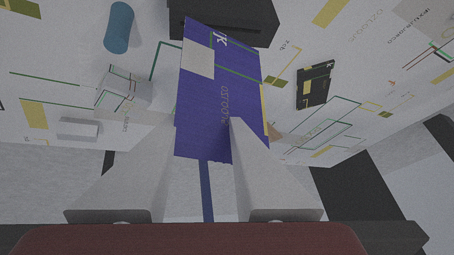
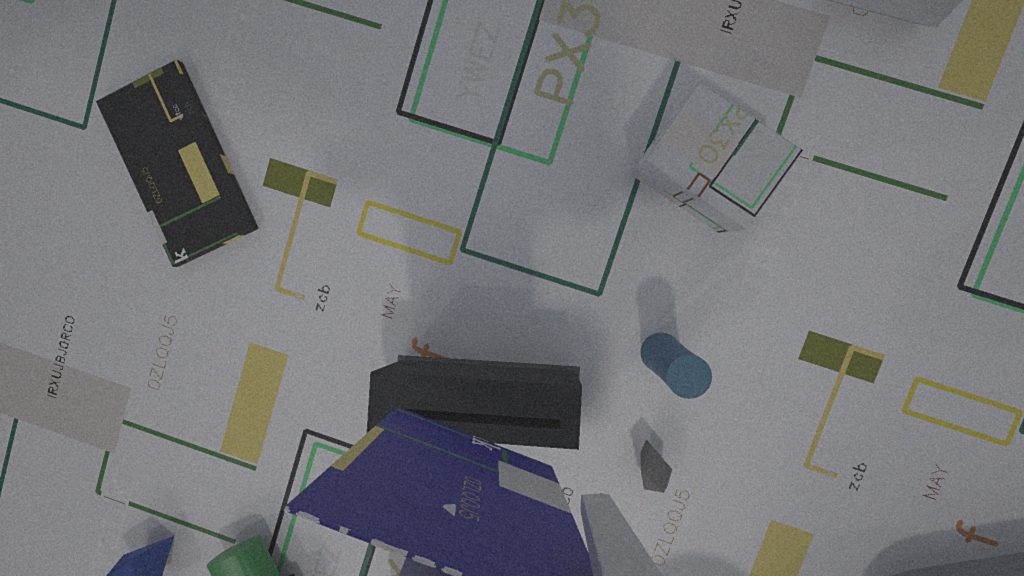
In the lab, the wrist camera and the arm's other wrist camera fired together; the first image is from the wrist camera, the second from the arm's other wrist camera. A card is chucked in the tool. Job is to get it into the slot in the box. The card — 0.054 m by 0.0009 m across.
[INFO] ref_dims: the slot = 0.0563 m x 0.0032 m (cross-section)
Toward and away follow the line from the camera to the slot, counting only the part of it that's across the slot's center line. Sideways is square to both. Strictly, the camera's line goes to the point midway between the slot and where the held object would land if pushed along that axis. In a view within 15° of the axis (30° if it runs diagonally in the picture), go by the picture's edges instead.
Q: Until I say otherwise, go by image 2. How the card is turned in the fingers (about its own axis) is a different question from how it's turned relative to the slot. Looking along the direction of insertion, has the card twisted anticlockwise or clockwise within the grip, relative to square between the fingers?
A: clockwise

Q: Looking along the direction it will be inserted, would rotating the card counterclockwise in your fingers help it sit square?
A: Yes

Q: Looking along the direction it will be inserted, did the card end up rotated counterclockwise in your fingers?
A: No

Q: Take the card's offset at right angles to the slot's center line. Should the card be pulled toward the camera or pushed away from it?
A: pulled

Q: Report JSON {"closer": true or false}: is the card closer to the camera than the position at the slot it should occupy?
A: {"closer": false}

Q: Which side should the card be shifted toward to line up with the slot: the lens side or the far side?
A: the lens side

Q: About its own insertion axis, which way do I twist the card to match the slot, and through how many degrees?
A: Counterclockwise, through 18 degrees.

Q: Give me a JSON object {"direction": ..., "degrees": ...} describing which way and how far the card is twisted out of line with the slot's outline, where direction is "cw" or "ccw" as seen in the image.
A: {"direction": "cw", "degrees": 18}

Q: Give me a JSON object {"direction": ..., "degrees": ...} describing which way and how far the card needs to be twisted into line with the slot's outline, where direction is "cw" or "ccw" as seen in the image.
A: {"direction": "ccw", "degrees": 18}

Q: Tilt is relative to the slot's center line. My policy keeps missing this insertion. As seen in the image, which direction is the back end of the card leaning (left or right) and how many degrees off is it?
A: Right, 4 degrees

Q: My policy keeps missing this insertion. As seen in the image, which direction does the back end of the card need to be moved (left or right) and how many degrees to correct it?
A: Left, 4 degrees

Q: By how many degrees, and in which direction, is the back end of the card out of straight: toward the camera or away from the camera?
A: 5°, toward the camera

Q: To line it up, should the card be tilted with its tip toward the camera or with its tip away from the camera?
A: Tilt it 5° with its tip toward the camera.
